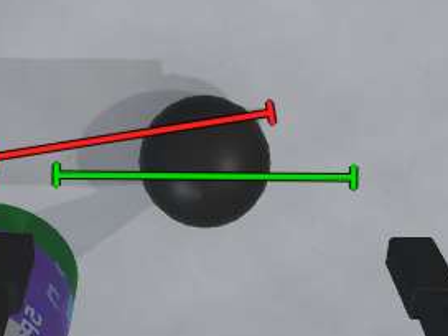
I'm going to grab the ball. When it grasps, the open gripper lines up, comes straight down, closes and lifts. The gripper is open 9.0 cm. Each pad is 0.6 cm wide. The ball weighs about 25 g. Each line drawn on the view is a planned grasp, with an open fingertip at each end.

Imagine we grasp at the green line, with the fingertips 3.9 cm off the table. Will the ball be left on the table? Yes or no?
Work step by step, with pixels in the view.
Open fingertips: [56, 174] and [353, 177]
Way in: clear.
The fingers overlap it by 0.4 cm from their tips.
They meet a corner or a slope.
That's too steep for friction to hold.
Answer: Yes
